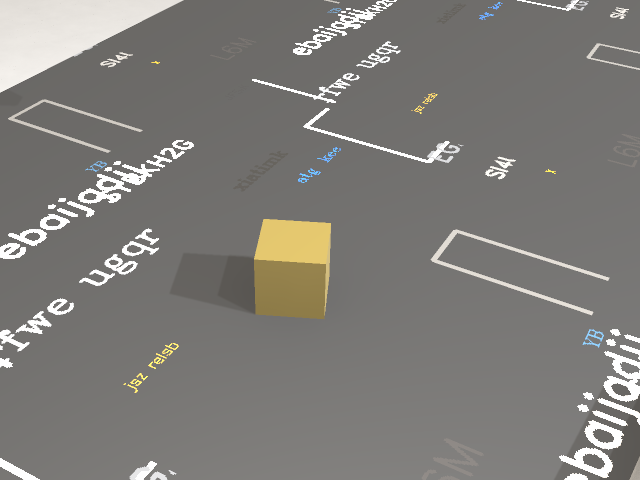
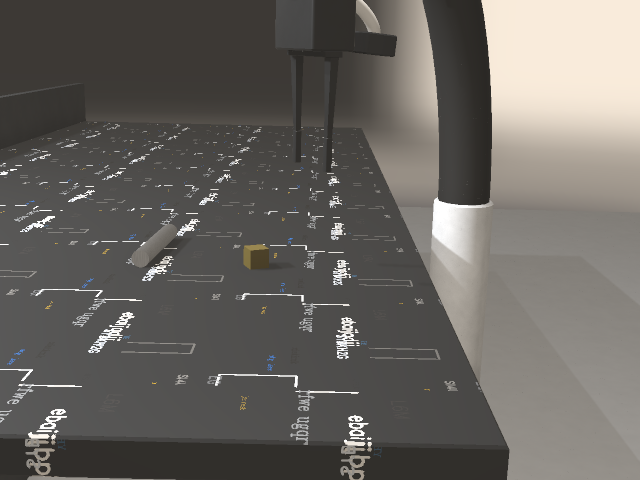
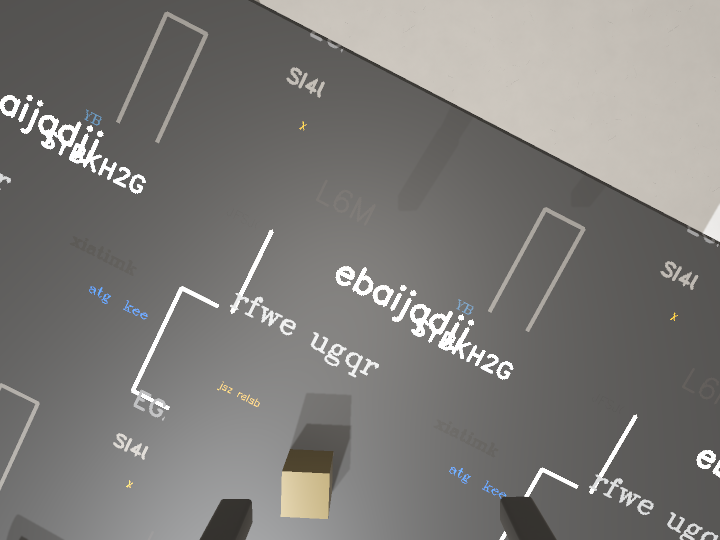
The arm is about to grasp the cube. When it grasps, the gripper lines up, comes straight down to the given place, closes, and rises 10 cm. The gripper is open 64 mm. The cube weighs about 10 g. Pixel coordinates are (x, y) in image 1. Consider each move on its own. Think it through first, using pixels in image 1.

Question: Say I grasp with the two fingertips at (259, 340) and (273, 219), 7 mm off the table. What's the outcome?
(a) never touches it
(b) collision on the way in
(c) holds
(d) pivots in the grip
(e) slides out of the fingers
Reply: Way in: clear.
The fingers overlap it by 15 mm from their tips.
Width at the pads: 22 mm
Once gripped, the pads press on it head-on.
Weight: about 10 g
Center of mass: (293, 268), 10 mm horizontally from the middle of where it's gripped
The pads can hold that.
Answer: c

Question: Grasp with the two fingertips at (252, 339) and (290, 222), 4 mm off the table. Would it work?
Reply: Way in: clear.
The fingers overlap it by 18 mm from their tips.
Width at the pads: 22 mm
Once gripped, the pads press on it head-on.
Weight: about 10 g
Center of mass: (293, 268), 8 mm horizontally from the middle of where it's gripped
The pads can hold that.
Answer: Yes

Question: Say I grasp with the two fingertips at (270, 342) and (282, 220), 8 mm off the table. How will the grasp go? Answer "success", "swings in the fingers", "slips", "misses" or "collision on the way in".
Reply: Way in: clear.
The fingers overlap it by 14 mm from their tips.
Width at the pads: 21 mm
Once gripped, the pads press on it head-on.
Weight: about 10 g
Center of mass: (293, 268), 5 mm horizontally from the middle of where it's gripped
The pads can hold that.
Answer: success
